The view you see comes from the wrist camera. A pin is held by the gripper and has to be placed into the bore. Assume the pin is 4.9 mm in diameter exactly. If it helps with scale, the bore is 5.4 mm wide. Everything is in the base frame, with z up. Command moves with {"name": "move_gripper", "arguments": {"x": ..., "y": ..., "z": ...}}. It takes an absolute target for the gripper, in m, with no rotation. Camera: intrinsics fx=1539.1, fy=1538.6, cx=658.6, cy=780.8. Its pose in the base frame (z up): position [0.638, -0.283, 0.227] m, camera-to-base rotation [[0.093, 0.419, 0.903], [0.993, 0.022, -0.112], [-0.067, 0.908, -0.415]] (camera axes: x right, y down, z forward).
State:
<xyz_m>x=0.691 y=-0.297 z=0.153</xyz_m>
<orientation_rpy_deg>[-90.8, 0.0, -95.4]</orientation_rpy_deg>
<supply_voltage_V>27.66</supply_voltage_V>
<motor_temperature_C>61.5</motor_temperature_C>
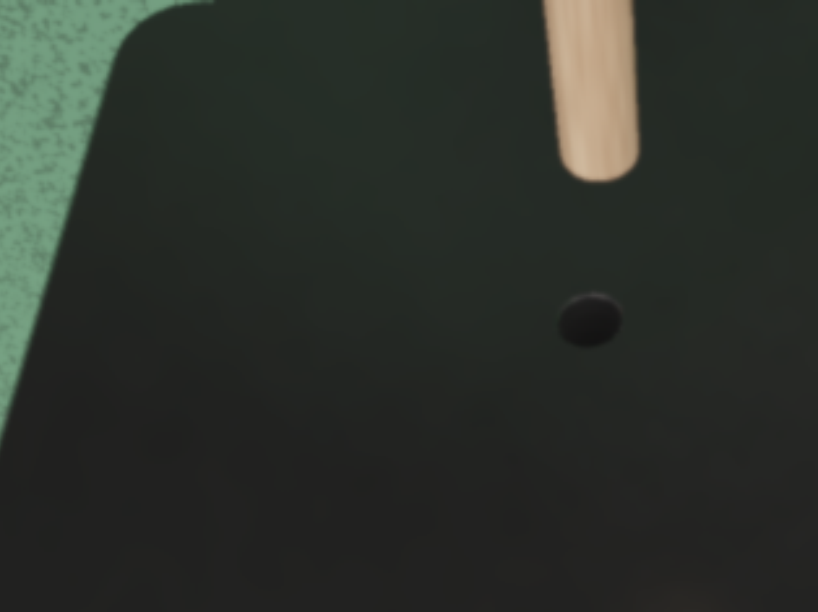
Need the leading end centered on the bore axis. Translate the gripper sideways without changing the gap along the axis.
{"name": "move_gripper", "arguments": {"x": 0.691, "y": -0.302, "z": 0.142}}
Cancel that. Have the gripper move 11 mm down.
{"name": "move_gripper", "arguments": {"x": 0.691, "y": -0.297, "z": 0.142}}
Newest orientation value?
[-90.8, 0.0, -95.4]
